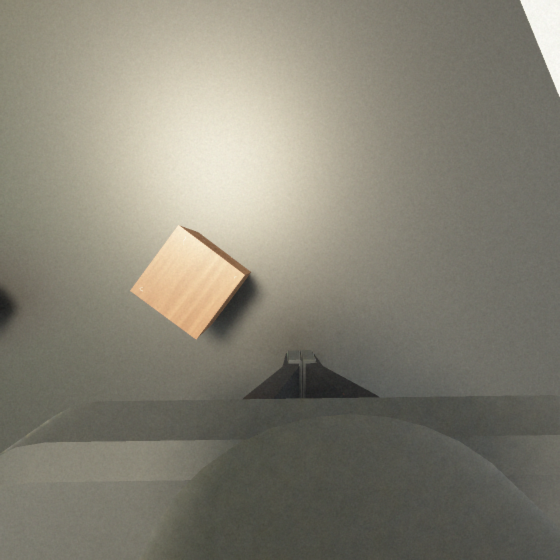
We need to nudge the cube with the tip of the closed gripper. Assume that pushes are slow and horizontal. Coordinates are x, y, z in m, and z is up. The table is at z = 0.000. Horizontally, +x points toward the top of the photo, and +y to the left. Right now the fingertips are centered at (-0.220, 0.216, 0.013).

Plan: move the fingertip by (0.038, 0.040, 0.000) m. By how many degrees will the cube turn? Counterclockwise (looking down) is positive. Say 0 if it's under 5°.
0

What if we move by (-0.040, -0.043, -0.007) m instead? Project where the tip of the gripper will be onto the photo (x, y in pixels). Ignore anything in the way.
(380, 445)

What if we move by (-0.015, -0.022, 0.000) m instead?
(344, 404)
